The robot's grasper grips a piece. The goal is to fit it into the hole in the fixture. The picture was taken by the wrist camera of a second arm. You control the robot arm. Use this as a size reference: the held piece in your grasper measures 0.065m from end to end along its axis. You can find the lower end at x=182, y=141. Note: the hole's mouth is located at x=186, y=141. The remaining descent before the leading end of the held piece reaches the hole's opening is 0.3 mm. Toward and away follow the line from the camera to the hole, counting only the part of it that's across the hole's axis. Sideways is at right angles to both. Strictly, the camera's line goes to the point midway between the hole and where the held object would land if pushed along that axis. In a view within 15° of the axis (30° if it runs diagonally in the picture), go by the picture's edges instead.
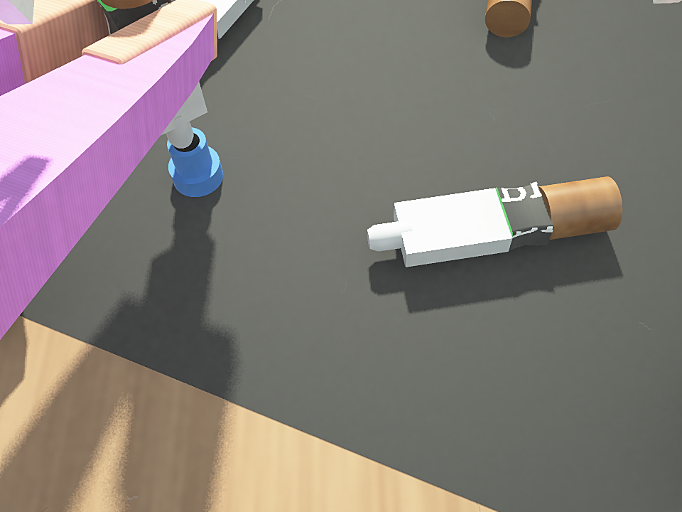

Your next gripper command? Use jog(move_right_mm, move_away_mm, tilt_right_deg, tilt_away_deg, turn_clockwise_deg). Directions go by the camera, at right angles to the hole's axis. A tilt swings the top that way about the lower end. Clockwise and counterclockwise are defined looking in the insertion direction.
jog(0.9, -0.1, 0, -4, 0)
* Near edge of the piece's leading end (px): x=184, y=147
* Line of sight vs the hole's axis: 44 degrees
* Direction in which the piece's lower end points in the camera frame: [0.05, 0.58, 0.81]
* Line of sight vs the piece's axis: 48 degrees
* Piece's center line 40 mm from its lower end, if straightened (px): x=140, y=20
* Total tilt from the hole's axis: 4 degrees
